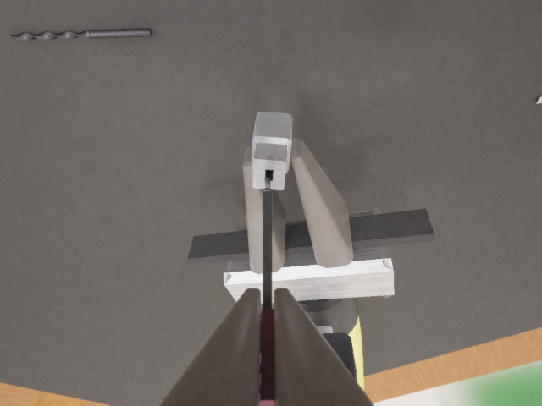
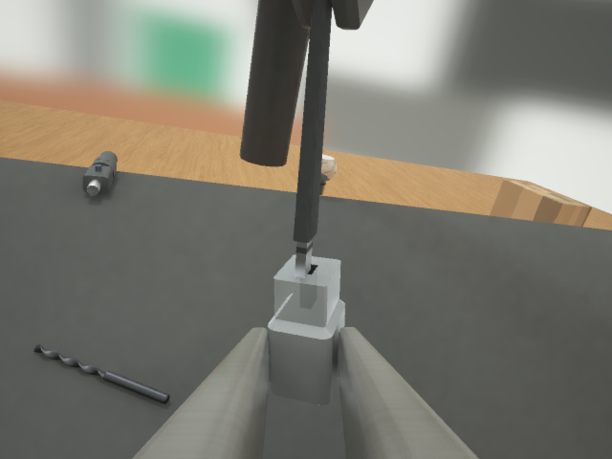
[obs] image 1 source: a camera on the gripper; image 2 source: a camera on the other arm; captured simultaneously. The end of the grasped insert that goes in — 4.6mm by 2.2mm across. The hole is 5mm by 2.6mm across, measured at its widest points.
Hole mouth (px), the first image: (269, 175)
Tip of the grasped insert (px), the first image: (267, 181)
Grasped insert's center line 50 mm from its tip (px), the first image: (267, 307)
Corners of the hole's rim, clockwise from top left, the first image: (265, 169), (273, 170), (272, 180), (265, 180)
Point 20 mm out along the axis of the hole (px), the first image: (264, 215)
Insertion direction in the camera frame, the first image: [0.06, -0.72, 0.69]
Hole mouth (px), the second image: (308, 268)
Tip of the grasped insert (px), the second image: (302, 273)
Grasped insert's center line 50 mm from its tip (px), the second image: (322, 12)
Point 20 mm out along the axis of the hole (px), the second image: (309, 180)
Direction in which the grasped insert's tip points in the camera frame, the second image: [-0.07, 0.94, 0.34]
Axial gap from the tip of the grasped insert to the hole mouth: 0.2 mm
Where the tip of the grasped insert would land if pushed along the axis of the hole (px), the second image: (302, 274)
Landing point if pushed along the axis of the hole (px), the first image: (267, 181)

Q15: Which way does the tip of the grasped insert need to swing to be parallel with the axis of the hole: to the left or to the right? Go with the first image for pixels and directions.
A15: Right

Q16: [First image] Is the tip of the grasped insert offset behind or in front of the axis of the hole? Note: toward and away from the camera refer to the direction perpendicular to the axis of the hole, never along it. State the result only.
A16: Behind

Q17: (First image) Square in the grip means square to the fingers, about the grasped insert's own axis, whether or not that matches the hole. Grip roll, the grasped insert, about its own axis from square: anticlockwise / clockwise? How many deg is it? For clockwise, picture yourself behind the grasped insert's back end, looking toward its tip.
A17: Clockwise, 2°
